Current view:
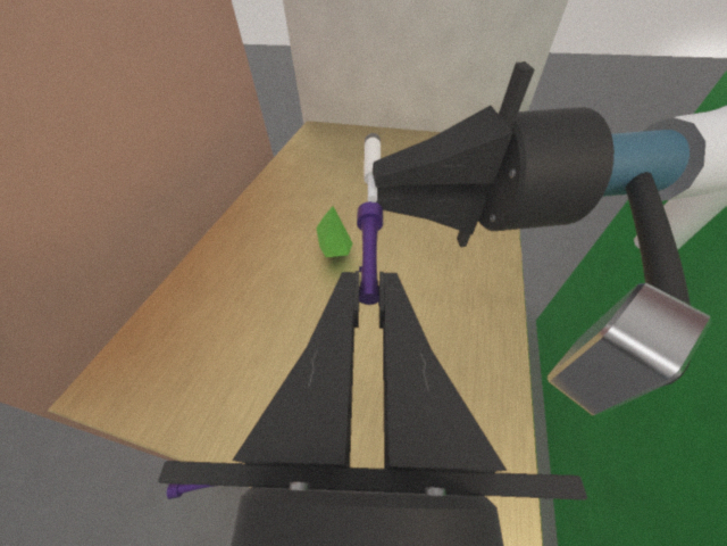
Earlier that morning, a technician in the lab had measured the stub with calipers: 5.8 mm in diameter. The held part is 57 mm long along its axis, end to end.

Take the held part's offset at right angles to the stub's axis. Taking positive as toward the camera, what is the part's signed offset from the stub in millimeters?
+11 mm

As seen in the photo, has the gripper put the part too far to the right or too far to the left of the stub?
It has put it too far to the left.
